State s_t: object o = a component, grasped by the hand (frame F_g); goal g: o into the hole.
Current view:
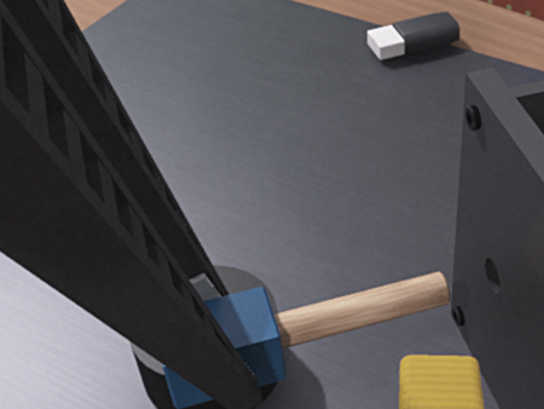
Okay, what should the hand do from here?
It's lined up and straight, so push it straight in.
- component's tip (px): (444, 287)
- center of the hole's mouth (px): (492, 275)
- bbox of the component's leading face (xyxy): [439, 273, 450, 301]
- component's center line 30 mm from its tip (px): (284, 330)
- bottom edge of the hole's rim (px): (497, 292)
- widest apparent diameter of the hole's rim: 36 px
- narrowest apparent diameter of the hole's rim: 12 px
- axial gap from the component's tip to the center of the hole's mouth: 9 mm
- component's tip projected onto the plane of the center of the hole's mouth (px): (492, 275)
